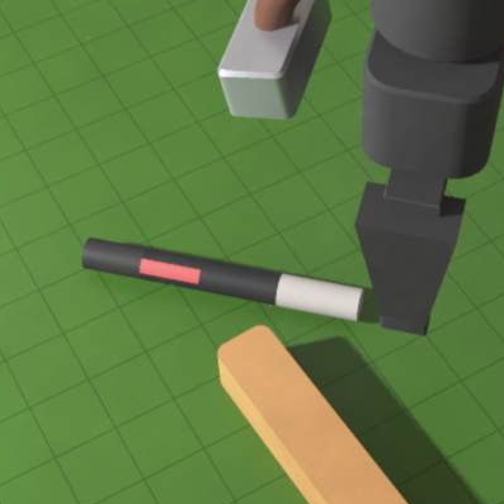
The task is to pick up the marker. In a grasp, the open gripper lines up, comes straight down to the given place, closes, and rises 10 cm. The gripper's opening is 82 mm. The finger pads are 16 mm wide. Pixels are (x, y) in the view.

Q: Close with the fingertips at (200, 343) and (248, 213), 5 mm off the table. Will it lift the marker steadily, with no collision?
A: Yes.
